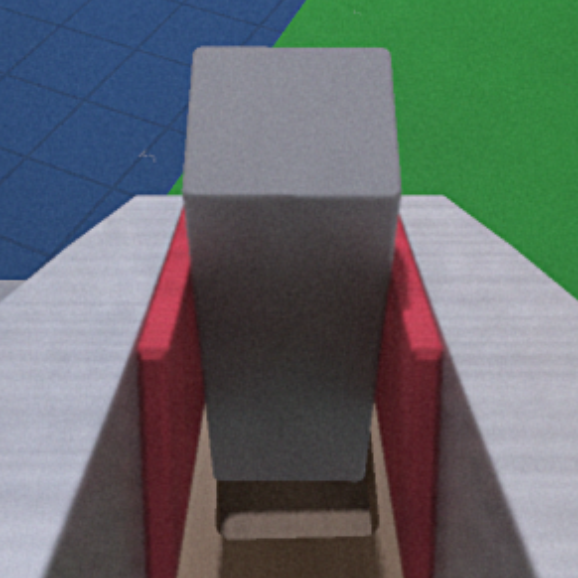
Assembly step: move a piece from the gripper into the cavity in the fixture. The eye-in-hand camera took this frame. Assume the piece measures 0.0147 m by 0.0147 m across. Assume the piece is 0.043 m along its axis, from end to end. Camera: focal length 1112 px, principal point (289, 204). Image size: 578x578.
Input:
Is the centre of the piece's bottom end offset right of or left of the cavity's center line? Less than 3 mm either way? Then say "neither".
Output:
neither
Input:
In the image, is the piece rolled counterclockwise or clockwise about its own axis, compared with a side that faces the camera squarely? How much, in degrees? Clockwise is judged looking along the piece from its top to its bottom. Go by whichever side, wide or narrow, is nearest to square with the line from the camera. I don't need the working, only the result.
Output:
counterclockwise, 0.5°
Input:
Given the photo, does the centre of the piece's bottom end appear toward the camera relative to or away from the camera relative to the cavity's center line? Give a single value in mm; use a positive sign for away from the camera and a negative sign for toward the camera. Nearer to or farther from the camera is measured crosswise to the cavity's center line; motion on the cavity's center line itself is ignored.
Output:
0.5
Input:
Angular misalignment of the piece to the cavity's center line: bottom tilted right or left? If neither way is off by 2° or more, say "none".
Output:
none
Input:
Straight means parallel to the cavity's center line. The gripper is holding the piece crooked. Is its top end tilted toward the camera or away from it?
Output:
toward
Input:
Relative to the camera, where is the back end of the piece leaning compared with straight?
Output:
Toward the camera
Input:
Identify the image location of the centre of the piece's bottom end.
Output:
(288, 413)
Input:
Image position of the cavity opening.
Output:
(295, 466)
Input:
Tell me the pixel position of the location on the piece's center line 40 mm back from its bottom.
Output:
(291, 147)
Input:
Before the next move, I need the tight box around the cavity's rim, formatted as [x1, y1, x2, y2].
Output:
[215, 400, 380, 539]
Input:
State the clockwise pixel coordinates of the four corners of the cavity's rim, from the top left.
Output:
(218, 403), (367, 400), (380, 535), (215, 539)
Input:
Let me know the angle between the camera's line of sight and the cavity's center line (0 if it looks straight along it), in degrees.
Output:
33.2°
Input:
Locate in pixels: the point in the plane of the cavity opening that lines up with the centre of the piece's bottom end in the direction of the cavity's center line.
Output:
(288, 462)
